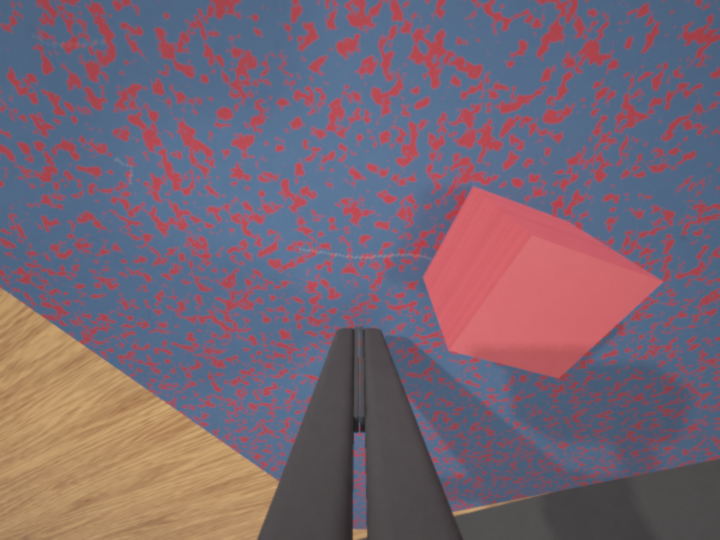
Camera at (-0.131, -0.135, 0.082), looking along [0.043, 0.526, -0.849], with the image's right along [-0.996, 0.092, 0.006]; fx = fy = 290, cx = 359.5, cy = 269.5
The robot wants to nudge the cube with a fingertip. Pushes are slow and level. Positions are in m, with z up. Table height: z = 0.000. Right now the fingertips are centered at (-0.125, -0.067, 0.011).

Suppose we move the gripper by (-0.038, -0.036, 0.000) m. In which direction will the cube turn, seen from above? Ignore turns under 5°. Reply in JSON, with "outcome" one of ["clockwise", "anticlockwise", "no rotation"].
{"outcome": "clockwise"}
